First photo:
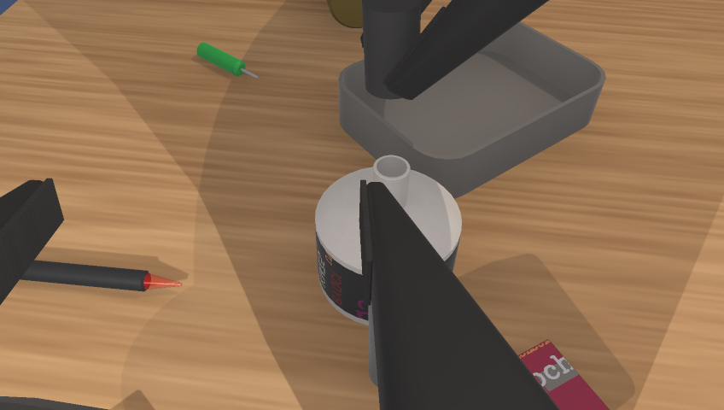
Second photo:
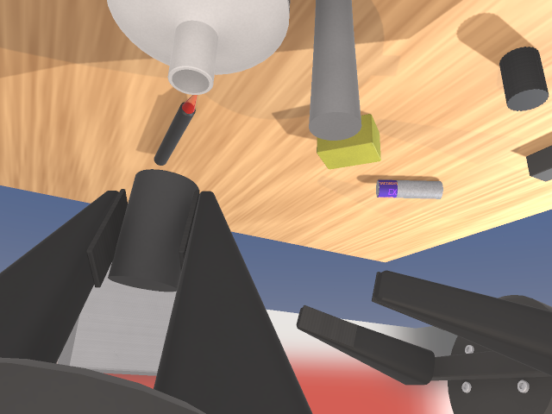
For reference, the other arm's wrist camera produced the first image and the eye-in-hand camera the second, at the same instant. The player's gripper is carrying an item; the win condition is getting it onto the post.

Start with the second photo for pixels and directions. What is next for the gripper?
Tilt the item's rear end 5° right and 3° toward the camera, pivoting on its leading end. Move the item 2.6 mm right and 1.6 mm toward the camera. Then push it straight on.
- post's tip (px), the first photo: (391, 166)
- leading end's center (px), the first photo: (391, 85)
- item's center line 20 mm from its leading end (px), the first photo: (391, 32)
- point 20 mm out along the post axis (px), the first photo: (394, 127)
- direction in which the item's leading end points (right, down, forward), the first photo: [0.04, 0.75, 0.66]
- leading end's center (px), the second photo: (167, 182)
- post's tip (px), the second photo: (190, 81)
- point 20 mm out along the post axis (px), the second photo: (183, 134)
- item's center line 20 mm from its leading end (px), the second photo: (152, 246)
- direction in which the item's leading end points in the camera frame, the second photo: [0.13, -0.93, 0.35]
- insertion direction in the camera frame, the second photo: [0.04, -0.93, 0.38]
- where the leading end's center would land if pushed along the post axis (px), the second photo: (182, 83)
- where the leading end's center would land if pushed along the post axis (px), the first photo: (387, 162)

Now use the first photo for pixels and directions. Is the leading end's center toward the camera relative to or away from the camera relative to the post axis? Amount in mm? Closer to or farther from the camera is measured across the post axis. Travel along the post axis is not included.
away, 2.3 mm

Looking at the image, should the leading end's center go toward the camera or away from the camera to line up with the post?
toward

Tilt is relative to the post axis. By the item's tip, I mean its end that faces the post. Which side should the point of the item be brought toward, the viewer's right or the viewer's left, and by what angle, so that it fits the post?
The viewer's left, 3°
